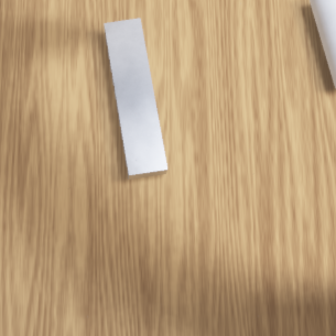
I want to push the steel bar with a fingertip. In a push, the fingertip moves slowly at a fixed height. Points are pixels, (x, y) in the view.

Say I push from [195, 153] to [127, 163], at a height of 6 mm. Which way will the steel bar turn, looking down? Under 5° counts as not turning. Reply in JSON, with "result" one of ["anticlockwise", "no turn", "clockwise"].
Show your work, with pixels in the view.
In the view, it goes mostly left.
The center of mass is at [134, 97].
The push's line passes below the center of mass.
Pushing left, below the center of mass, turns it clockwise.
Answer: {"result": "clockwise"}
